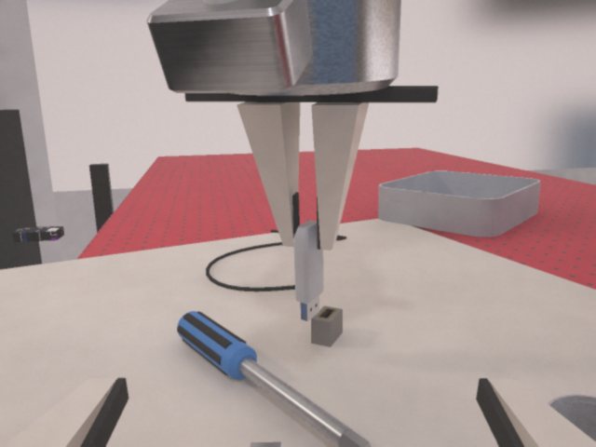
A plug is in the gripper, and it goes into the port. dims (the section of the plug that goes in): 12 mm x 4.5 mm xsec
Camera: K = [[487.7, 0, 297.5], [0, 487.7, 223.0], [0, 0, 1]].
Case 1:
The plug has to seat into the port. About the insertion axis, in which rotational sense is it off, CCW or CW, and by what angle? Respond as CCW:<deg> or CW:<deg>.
CW:8

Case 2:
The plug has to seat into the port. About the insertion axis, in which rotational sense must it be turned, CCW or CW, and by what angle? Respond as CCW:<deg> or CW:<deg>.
CCW:8

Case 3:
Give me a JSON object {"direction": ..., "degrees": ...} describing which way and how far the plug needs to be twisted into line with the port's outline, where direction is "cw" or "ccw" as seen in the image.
{"direction": "ccw", "degrees": 8}

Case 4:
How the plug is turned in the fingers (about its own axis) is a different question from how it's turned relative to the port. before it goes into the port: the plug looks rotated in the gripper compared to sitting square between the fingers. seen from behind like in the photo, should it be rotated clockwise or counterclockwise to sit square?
counterclockwise

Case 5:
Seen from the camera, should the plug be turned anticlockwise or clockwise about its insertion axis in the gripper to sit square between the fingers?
Anticlockwise

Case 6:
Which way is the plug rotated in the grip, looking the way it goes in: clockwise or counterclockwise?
clockwise

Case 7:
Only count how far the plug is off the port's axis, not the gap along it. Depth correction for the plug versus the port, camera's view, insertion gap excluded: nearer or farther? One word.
farther

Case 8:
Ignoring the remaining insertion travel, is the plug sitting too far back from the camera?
No.

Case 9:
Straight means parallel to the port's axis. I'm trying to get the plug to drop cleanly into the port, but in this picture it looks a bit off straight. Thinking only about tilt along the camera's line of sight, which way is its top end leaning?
Toward the camera

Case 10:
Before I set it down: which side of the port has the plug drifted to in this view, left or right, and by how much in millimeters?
Left, 9.3 millimeters

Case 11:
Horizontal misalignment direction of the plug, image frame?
left

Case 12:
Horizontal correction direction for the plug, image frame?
right
